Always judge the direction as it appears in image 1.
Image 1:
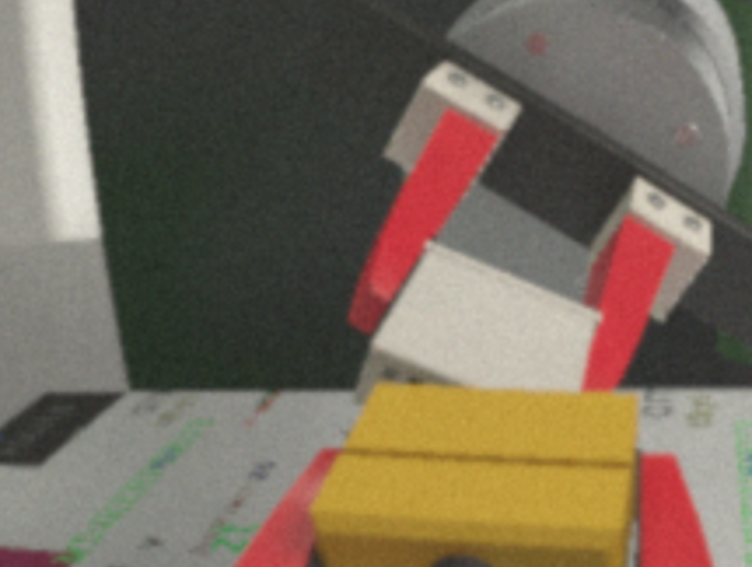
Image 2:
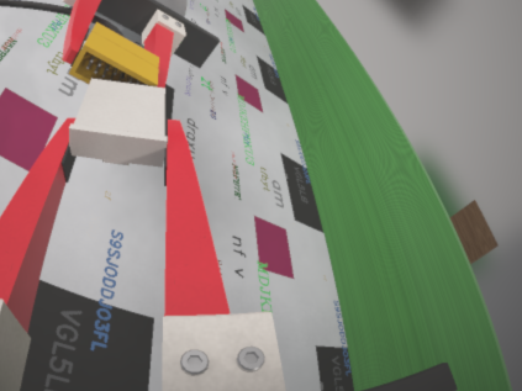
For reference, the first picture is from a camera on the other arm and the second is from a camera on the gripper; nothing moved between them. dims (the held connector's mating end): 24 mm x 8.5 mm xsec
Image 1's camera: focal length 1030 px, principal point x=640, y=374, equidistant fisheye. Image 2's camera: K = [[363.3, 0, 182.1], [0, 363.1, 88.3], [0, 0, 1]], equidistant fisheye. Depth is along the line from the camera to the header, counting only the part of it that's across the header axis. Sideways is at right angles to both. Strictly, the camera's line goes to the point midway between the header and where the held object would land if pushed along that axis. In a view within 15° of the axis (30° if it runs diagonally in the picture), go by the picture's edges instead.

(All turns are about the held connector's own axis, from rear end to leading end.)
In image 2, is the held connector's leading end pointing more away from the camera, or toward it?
Away
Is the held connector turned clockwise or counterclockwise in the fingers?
Counterclockwise
